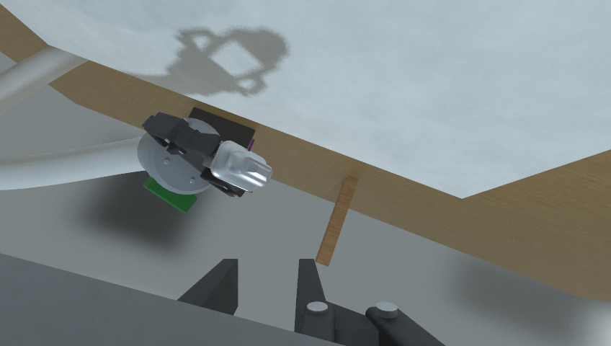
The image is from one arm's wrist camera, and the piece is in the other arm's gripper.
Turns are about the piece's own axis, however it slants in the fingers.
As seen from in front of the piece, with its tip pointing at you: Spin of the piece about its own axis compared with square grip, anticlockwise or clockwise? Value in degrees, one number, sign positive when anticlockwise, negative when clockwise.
+15

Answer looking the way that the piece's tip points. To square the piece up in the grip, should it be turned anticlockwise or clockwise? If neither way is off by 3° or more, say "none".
Anticlockwise

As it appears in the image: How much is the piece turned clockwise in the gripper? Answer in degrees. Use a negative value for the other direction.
-15

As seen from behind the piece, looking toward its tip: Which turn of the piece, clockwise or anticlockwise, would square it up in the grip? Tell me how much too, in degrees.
15° anticlockwise
